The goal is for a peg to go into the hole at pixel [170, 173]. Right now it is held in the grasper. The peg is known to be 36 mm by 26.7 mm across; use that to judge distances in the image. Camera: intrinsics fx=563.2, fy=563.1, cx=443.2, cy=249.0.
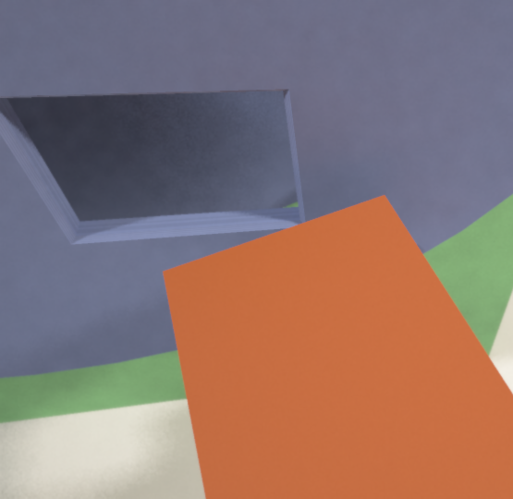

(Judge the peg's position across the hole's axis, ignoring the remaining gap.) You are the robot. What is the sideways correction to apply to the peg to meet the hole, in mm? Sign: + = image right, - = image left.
-20.8 mm

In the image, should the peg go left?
Yes

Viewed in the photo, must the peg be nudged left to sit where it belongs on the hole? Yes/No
Yes

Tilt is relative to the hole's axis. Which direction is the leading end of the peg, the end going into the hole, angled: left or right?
left

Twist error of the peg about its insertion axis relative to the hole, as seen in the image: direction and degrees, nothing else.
counterclockwise 7°

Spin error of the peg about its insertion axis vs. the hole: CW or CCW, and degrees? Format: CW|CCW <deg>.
CCW 7

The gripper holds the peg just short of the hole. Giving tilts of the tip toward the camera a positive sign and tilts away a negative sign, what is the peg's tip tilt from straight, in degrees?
-11°

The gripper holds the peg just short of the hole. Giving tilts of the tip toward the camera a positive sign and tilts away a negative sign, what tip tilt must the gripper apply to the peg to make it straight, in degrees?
+11°

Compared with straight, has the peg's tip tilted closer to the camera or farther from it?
Farther from the camera.

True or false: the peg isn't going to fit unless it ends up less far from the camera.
True

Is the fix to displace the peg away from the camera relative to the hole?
No

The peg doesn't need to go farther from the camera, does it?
No, it doesn't.
